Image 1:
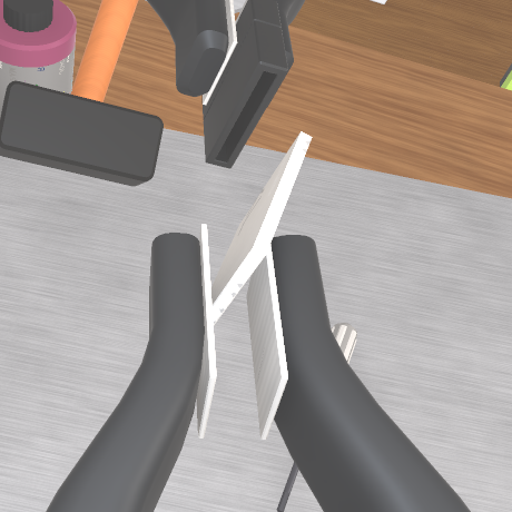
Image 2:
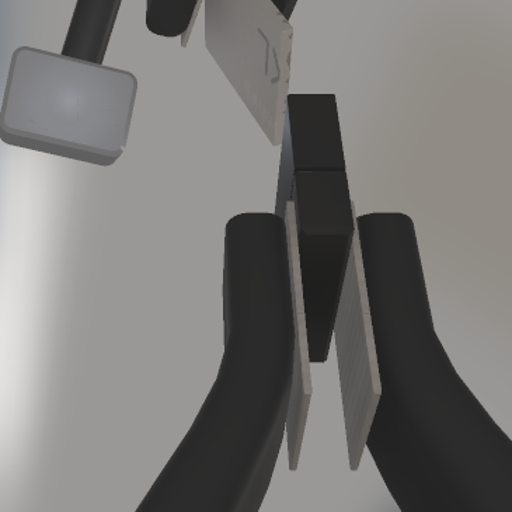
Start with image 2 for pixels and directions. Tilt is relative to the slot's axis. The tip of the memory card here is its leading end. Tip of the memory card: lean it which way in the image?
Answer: Left
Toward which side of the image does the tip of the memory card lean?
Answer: Right
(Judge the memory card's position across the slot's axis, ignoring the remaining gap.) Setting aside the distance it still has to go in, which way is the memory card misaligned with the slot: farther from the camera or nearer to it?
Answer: Farther
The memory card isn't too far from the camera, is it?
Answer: Yes, it is.
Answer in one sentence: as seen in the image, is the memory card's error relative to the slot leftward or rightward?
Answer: Its error is leftward.
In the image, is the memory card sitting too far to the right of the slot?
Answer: No
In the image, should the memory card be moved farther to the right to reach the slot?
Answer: Yes
